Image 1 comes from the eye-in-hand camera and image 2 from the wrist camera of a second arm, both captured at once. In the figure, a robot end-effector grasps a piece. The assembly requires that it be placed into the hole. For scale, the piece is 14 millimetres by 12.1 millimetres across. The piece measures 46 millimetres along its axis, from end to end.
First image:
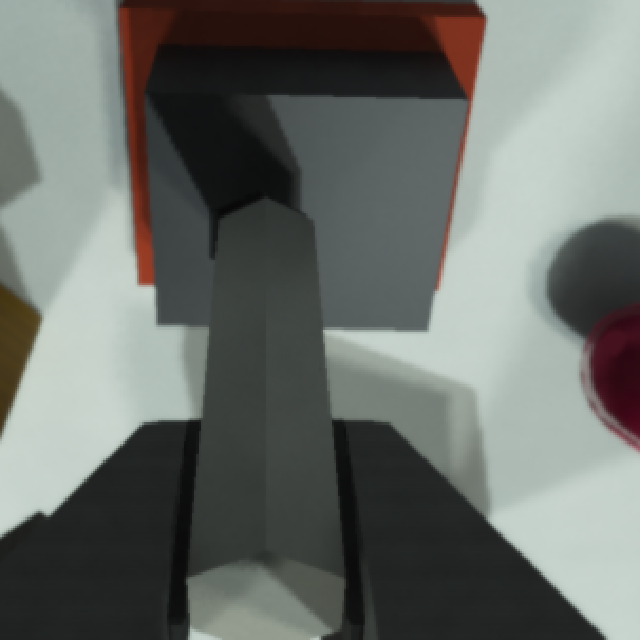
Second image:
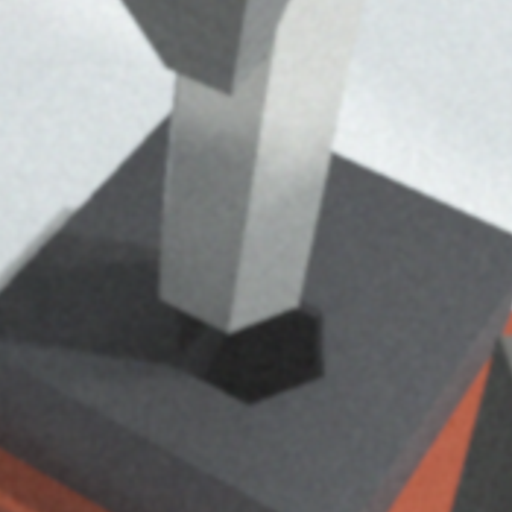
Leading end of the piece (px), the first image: (266, 241)
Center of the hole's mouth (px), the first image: (257, 236)
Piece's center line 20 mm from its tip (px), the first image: (266, 355)
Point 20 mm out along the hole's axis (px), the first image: (256, 341)
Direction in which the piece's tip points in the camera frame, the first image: [0.00, -0.49, 0.87]
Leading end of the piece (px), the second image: (227, 271)
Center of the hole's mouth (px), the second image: (248, 338)
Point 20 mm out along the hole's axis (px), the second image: (277, 179)
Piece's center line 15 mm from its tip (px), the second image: (246, 146)
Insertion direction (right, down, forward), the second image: [0.00, 0.58, 0.81]
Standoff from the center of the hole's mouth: 5.8 mm
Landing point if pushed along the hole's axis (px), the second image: (221, 313)
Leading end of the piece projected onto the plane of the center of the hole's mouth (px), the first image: (266, 215)
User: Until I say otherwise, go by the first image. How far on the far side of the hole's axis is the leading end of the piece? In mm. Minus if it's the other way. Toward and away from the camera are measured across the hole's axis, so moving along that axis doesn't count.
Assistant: -3.5
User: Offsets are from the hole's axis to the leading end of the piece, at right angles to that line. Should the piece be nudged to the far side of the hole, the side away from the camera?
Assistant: Yes
